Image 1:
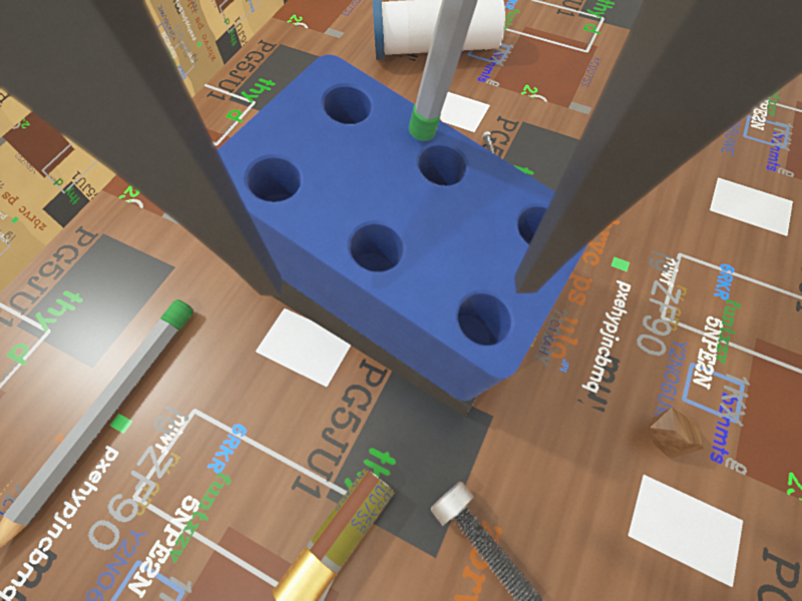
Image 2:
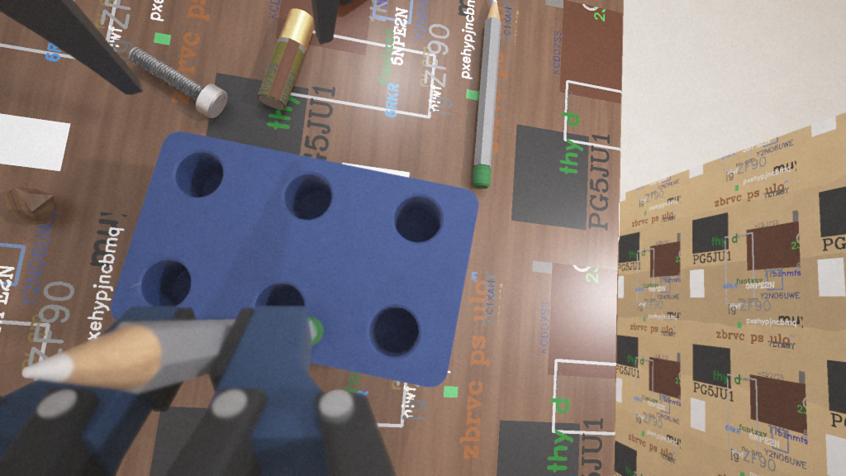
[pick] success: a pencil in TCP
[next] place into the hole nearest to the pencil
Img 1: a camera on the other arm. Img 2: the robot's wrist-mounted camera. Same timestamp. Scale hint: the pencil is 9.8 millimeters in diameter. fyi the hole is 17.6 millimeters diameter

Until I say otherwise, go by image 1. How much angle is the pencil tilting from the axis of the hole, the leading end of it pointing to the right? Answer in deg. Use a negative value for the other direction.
-1
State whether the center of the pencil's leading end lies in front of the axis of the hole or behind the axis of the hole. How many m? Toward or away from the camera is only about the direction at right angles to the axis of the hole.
Behind, 0.0095 m
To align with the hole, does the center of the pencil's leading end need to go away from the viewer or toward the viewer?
Toward
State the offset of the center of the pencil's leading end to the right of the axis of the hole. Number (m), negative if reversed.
-0.0107
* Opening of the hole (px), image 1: [442, 163]
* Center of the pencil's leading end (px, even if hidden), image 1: [421, 131]
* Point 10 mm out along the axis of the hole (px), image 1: [449, 145]
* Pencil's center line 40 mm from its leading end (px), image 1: [449, 34]
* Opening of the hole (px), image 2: [278, 307]
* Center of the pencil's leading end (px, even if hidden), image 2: [310, 331]
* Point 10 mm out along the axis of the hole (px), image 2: [270, 307]
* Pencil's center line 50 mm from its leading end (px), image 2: [259, 338]
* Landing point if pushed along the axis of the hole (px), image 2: [311, 331]
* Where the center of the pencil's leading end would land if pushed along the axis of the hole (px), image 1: [420, 134]
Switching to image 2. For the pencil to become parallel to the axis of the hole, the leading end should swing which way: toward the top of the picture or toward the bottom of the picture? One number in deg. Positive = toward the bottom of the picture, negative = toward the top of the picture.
0
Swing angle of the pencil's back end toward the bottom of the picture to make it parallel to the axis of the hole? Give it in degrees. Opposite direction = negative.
0
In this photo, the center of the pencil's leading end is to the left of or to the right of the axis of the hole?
Right
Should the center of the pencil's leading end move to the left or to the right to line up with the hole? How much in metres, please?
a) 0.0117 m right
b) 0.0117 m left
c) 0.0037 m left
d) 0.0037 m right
b
